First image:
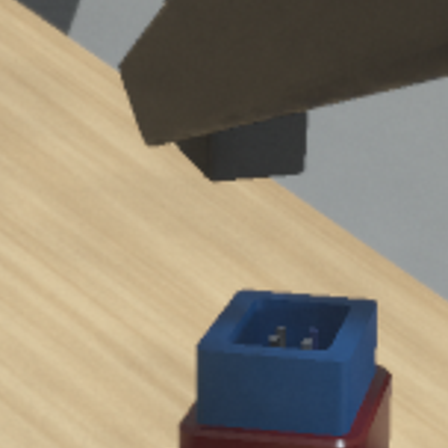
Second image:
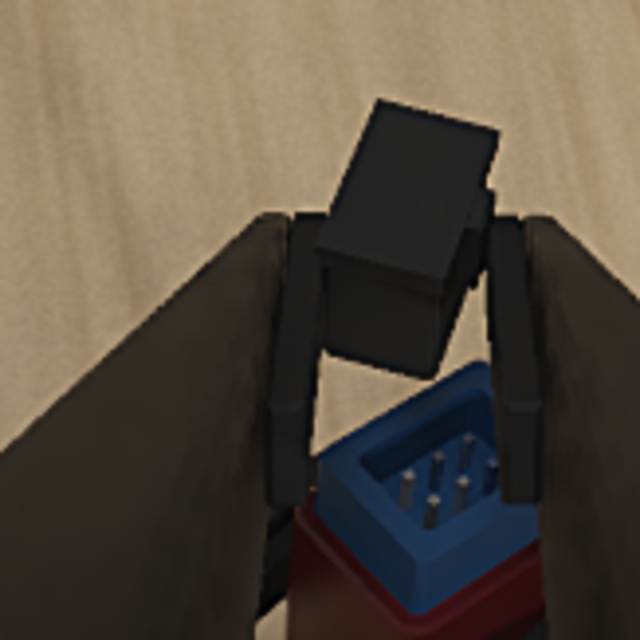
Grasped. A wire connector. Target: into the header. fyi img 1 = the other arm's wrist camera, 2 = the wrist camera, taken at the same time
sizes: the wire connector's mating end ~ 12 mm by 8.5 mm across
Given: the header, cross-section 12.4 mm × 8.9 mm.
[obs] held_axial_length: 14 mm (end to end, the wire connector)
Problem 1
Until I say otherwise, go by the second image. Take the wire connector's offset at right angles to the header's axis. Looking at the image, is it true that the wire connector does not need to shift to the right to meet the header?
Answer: No

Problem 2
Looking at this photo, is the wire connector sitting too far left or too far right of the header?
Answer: It's sitting too far left.

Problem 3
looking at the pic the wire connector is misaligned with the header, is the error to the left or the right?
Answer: to the left

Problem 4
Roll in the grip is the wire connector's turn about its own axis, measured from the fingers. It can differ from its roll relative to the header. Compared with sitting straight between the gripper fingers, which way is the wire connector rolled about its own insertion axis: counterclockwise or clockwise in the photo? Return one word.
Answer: clockwise

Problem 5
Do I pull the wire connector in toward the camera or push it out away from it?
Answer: Pull it in toward the camera, 0.9 mm.

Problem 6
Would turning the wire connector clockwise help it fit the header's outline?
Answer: Yes.

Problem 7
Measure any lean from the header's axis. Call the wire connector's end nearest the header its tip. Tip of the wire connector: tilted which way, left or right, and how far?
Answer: 2° to the right

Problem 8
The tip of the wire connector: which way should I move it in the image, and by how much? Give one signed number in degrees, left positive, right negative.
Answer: 2°

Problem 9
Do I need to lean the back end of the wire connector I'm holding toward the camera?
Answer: No.

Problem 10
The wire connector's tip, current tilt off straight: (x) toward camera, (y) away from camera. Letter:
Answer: y

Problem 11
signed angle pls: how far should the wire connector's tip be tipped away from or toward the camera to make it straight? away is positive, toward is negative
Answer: -7°
